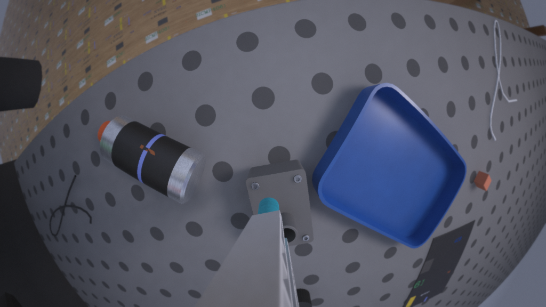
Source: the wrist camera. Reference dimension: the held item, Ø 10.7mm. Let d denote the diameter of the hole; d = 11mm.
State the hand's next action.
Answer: Move the held item 9 mm right and 21 mm away from the camera. Then slide it straight in.
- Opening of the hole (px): [286, 235]
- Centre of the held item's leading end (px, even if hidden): [268, 205]
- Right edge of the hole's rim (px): [295, 235]
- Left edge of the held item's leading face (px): [260, 206]
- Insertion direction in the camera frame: [0.00, -0.19, 0.98]
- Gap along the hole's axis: 1 mm
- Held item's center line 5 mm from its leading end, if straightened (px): [268, 210]
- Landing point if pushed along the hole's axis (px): [268, 204]
